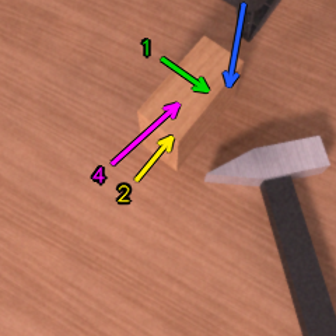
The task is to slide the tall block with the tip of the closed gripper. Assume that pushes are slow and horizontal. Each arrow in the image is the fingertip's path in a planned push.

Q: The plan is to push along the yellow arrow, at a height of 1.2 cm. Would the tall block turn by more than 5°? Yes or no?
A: No

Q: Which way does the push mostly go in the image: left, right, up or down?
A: up

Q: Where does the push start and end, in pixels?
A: From (137, 179) to (171, 137)
